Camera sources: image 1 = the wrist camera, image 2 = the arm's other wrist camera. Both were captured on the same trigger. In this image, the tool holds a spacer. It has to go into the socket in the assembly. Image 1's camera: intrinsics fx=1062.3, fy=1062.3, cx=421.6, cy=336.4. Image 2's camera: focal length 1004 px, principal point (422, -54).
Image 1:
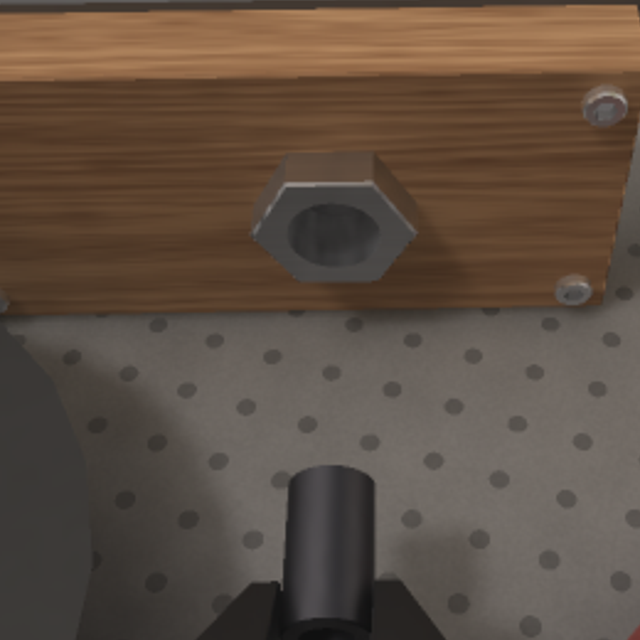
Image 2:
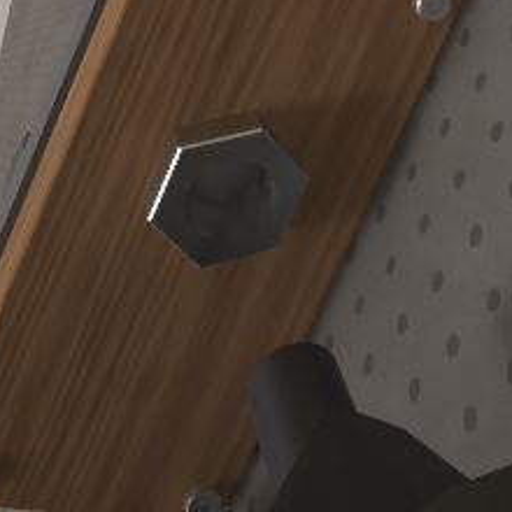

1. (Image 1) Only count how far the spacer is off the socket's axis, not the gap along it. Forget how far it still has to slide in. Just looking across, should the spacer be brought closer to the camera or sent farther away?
farther away

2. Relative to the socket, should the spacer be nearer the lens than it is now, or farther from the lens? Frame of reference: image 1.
Farther

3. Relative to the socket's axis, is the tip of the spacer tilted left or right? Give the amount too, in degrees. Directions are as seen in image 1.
0 deg

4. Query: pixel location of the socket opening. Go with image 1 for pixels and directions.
(334, 236)

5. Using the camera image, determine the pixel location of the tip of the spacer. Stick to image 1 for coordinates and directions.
(332, 487)

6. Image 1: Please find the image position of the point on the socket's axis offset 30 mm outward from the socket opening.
(326, 409)

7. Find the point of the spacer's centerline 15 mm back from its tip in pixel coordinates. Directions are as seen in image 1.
(328, 604)

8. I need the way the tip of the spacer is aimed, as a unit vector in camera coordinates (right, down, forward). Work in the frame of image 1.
[-0.02, -0.80, 0.60]

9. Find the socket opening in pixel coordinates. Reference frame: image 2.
(230, 200)

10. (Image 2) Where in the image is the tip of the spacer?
(293, 382)

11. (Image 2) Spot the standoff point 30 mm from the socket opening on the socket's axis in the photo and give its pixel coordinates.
(272, 326)

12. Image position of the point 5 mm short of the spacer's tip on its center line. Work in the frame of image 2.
(303, 414)

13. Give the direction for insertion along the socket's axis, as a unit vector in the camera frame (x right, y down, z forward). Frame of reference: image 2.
[-0.34, -0.29, 0.89]

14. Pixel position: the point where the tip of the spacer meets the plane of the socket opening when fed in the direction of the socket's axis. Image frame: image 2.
(229, 192)

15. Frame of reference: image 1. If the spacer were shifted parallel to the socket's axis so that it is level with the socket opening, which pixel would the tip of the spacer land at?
(341, 232)

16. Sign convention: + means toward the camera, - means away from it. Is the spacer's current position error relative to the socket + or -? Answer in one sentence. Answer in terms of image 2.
The error is +.

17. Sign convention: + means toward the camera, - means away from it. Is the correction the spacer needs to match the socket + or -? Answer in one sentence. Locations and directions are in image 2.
The correction is -.
